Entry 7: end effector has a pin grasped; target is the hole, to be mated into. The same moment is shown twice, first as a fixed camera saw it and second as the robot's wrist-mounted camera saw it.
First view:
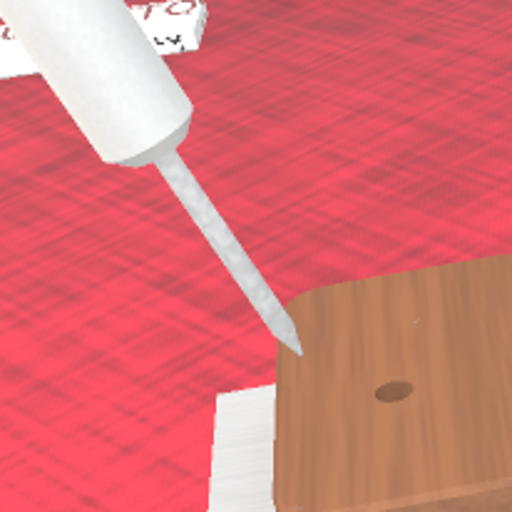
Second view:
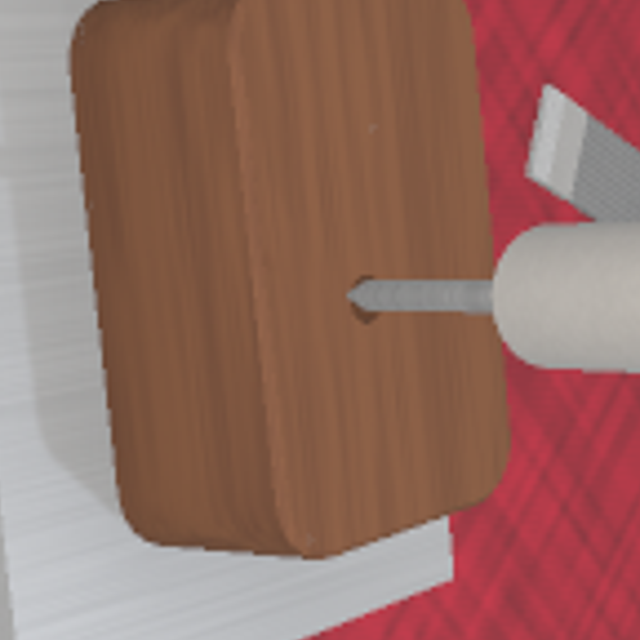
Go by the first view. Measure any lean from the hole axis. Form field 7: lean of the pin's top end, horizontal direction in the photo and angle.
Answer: Left, 17°
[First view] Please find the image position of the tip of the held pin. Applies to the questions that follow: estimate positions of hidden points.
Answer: (301, 355)
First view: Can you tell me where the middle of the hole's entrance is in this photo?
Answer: (394, 391)
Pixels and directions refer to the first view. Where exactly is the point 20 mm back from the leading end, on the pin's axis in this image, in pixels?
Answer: (202, 210)
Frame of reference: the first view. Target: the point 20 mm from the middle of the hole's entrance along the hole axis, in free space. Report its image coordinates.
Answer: (354, 236)
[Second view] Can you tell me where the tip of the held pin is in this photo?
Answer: (347, 295)
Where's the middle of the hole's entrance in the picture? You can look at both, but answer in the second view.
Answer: (366, 299)
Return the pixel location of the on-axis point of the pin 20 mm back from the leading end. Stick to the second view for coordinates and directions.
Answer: (476, 295)
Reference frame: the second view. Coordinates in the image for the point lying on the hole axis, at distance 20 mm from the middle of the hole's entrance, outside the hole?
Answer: (541, 297)
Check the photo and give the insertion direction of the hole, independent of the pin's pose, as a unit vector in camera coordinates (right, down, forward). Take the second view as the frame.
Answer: [-0.79, 0.01, 0.61]
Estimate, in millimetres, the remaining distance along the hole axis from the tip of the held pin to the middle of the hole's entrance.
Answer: 6 mm
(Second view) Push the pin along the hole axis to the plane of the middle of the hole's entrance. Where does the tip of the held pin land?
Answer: (297, 295)
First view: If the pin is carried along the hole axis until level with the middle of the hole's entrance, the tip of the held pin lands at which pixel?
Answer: (314, 398)
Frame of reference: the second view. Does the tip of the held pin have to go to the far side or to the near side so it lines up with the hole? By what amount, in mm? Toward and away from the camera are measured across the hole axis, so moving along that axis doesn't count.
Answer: 9 mm to the far side
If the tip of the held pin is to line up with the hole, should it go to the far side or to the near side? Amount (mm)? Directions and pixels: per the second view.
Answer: 9 mm to the far side
